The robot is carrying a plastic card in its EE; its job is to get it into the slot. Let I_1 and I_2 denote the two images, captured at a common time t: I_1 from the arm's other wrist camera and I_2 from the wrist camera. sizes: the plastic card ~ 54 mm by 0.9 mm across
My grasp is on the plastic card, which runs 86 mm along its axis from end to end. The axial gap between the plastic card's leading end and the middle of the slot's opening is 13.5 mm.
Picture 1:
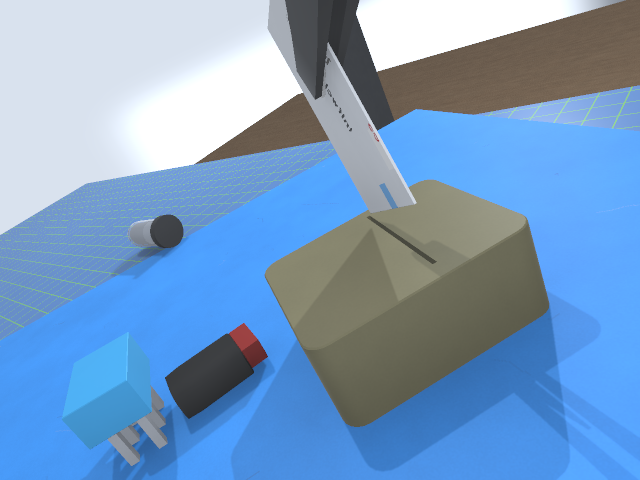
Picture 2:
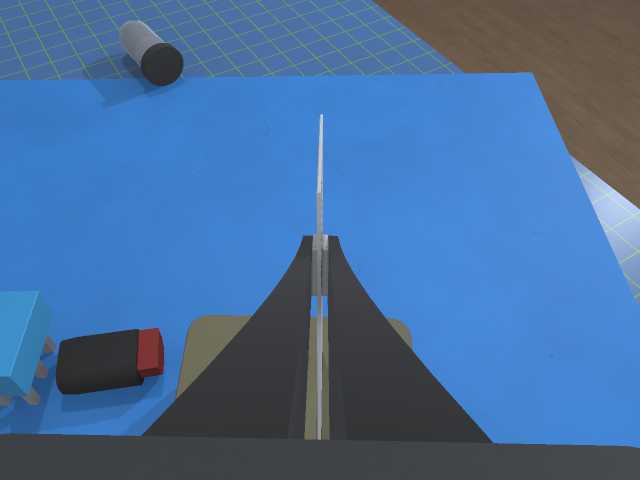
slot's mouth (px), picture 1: (396, 236)
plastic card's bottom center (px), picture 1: (390, 209)
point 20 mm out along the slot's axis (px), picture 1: (378, 191)
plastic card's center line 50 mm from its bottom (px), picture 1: (321, 85)
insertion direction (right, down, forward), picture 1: [0.40, 0.82, 0.41]
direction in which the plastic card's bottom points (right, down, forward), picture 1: [0.49, 0.87, 0.06]
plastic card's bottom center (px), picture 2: (320, 395)
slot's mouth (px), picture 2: (319, 399)
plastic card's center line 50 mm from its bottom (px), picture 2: (320, 266)
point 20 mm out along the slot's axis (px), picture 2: (320, 374)
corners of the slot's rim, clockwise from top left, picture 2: (318, 332), (322, 332), (320, 478), (315, 478)
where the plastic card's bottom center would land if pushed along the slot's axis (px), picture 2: (319, 411)
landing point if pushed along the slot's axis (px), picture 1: (402, 239)
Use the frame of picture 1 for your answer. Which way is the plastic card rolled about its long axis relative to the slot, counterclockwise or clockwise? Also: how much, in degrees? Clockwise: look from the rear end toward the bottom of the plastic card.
0°
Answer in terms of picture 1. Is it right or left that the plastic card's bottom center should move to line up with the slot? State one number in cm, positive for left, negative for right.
0.1
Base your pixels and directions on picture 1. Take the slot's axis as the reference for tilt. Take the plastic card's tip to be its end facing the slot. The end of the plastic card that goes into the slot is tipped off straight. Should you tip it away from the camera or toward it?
away
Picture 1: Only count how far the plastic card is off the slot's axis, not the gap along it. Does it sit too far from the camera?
No.
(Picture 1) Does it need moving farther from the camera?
Yes.
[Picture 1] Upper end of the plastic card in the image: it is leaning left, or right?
left
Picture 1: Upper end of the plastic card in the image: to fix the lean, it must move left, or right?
right
